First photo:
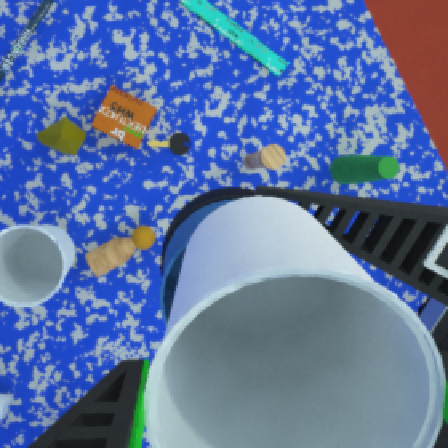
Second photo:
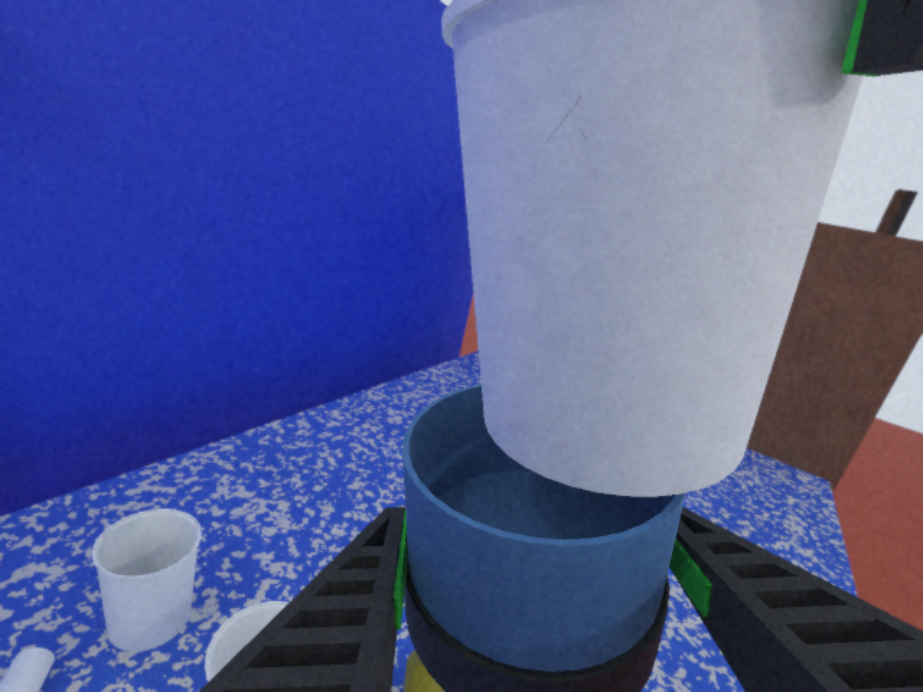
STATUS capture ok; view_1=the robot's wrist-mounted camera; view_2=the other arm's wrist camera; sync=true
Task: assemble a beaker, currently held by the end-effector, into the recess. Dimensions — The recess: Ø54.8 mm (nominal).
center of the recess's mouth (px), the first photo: (241, 299)
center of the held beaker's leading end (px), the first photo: (258, 269)
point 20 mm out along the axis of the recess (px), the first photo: (247, 326)
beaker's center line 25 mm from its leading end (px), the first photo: (267, 303)
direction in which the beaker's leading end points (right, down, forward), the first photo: [-0.02, -0.26, 0.97]
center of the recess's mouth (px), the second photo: (538, 440)
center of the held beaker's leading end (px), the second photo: (604, 415)
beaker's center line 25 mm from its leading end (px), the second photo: (615, 301)
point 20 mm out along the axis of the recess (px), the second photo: (544, 354)
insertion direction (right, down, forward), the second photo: [0.01, 0.92, 0.38]
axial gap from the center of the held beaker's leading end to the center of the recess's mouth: 5.1 mm
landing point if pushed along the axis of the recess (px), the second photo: (602, 435)
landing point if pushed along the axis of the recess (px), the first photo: (256, 263)
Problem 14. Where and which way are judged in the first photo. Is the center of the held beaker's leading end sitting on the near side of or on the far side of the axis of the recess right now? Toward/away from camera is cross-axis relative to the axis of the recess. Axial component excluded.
near side
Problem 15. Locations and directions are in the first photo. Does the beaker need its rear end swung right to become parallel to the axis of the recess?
yes
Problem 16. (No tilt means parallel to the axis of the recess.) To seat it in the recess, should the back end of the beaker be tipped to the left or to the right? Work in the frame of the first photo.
right
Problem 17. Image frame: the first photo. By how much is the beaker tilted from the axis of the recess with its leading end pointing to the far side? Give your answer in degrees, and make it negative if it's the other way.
-1
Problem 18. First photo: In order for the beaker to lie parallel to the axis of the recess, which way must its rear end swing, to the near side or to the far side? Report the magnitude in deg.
near side, 1°
